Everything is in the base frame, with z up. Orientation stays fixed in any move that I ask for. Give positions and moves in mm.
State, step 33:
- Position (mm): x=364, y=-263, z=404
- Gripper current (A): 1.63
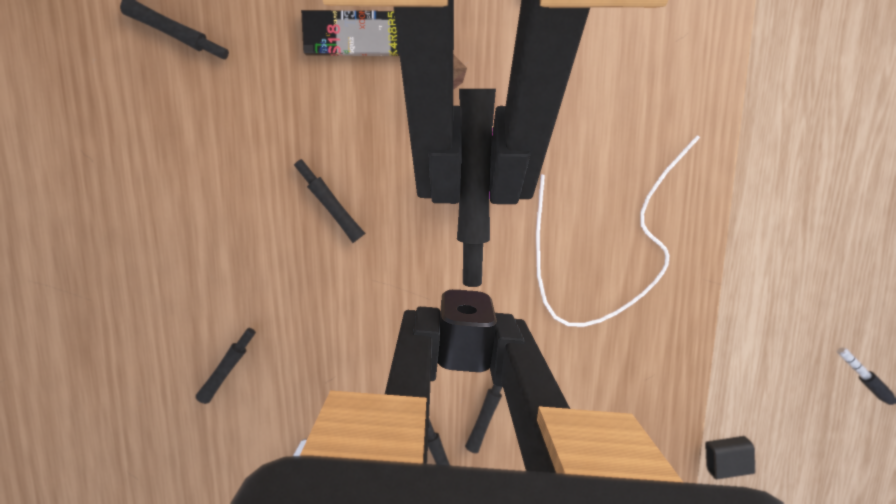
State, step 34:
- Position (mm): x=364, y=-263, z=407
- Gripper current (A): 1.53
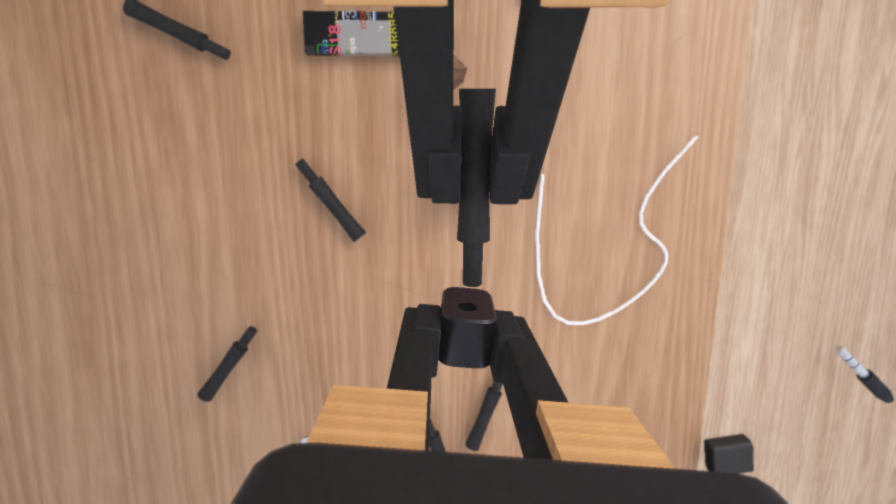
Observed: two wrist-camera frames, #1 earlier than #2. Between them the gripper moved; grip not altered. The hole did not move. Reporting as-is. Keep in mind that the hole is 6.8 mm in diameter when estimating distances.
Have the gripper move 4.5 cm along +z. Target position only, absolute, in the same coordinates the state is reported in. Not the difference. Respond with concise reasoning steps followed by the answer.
Now at x=364, y=-263, z=407
Move by x=0, y=0, z=45
x: 364 + 0 = 364
y: -263 + 0 = -263
z: 407 + 45 = 452
Final answer: x=364, y=-263, z=452
